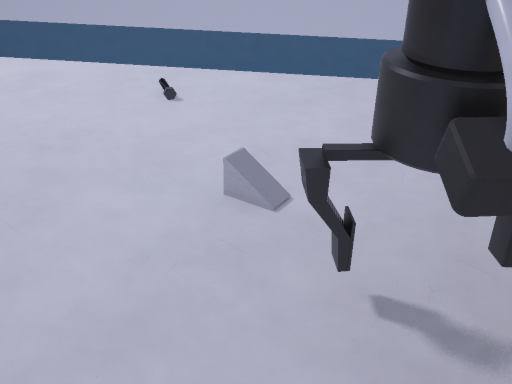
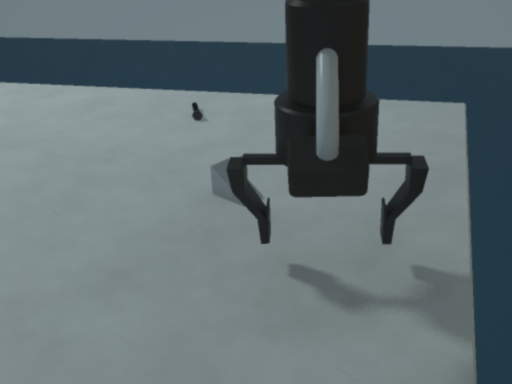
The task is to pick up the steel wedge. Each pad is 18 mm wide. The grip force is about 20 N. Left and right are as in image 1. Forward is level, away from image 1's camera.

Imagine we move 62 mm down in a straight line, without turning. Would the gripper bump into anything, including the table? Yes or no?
Yes
